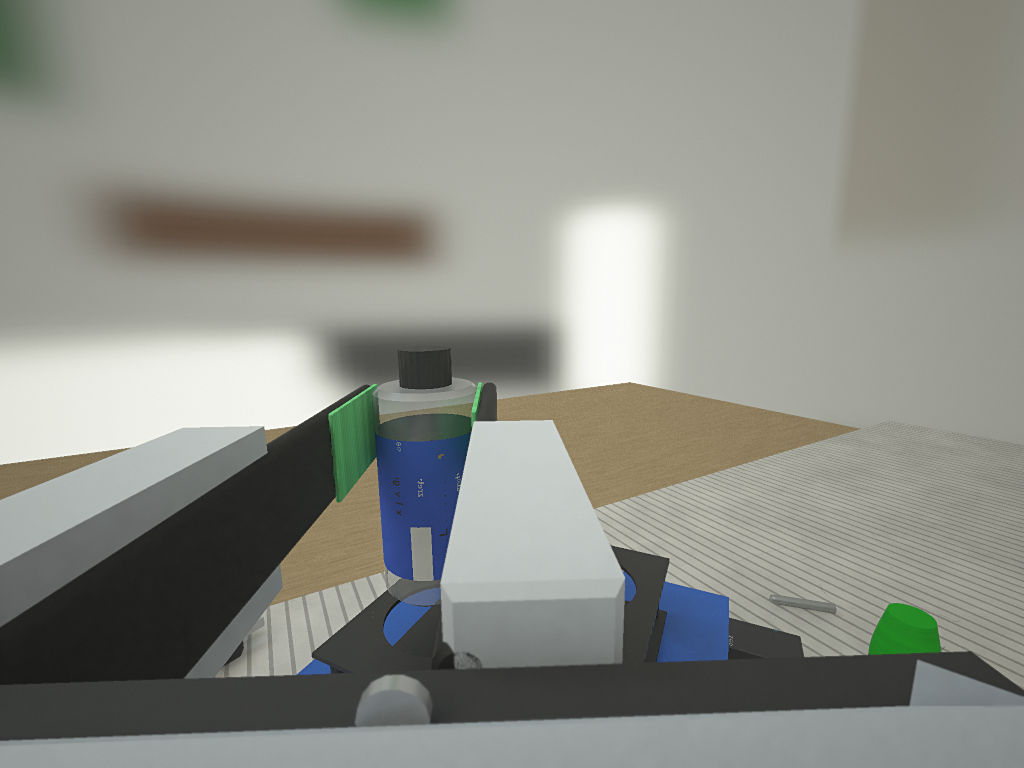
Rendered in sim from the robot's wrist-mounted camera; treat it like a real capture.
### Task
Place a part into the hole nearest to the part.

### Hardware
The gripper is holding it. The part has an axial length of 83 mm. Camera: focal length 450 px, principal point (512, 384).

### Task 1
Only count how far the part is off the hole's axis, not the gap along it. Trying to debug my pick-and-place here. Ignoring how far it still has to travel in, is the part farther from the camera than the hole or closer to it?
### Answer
Closer

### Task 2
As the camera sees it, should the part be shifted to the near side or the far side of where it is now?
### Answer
the far side
